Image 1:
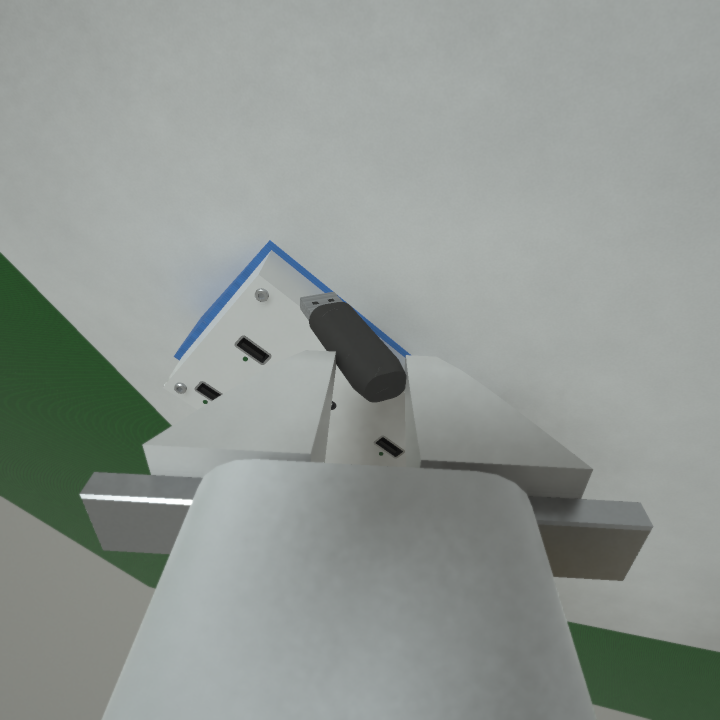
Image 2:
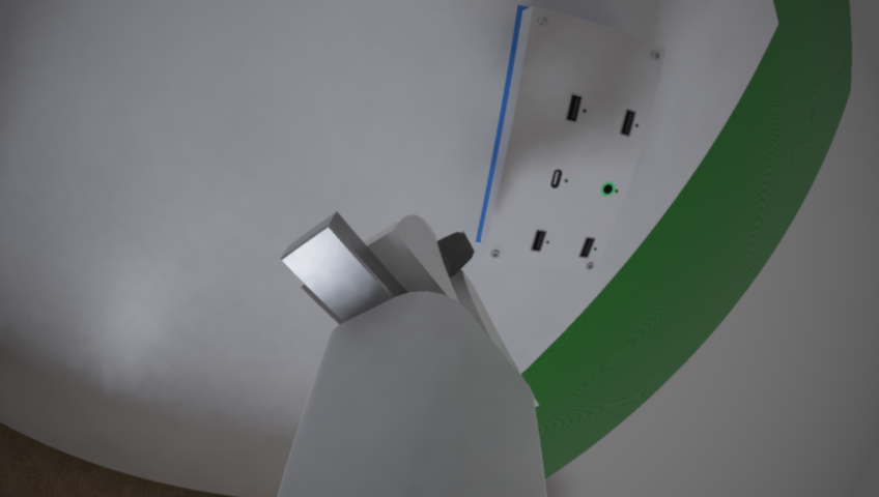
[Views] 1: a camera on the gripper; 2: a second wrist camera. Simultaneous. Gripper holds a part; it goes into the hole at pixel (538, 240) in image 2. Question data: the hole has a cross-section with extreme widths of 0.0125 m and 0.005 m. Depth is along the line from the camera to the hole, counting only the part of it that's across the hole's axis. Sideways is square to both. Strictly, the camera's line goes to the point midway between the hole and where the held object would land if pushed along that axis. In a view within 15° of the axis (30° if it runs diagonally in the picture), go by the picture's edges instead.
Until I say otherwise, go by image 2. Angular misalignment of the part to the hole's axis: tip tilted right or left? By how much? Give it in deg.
7° right
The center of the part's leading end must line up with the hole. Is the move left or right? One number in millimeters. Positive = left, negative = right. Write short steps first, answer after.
Tip at (465, 243), hole at (538, 240)
Gap along the axis ≈ 14.5 mm
Pushed straight in, it lands at (465, 229)
Its miss has a component of 69.3 px left
Scale that way ≈ 1.88 px/mm
Offset = 69.3 / 1.88 = 36.9 mm
=> -36.9
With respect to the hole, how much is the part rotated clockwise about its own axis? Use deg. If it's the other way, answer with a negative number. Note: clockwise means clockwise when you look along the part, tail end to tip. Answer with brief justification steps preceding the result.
Across its tip, its midline runs from (459, 232) to (471, 254)
Matched to the hole, that would run from (468, 231) to (463, 255)
So it's rolled about 40° counterclockwise
=> -40
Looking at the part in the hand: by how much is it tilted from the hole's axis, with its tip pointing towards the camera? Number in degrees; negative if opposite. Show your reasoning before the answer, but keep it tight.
Tip at (465, 243)
30 mm back along its center line: (450, 254)
If it were straight, that would be at (467, 281)
The difference has a component of 26.0 px closer to the camera
At about 2.01 px/mm, that's 26.0 / 2.01 = 12.9 mm
Its tail end leans asin(12.9 / 30) = 25° that way, so its tip points farther from the camera
=> -25
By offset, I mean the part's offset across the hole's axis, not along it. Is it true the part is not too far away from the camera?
Yes
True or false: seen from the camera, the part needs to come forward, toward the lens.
False
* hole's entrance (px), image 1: (253, 350)
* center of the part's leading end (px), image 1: (317, 300)
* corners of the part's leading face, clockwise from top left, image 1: (299, 297), (334, 291), (334, 303), (300, 309)
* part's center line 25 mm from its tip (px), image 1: (346, 337)
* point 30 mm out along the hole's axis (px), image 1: (233, 398)
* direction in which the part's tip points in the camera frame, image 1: [-0.41, -0.52, 0.75]
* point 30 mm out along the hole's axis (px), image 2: (550, 273)
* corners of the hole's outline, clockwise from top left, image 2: (537, 230), (545, 231), (539, 251), (531, 249)
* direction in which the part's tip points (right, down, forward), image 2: [0.28, -0.17, 0.94]
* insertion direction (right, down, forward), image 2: [0.05, -0.55, 0.83]
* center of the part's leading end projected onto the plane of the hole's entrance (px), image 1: (322, 281)
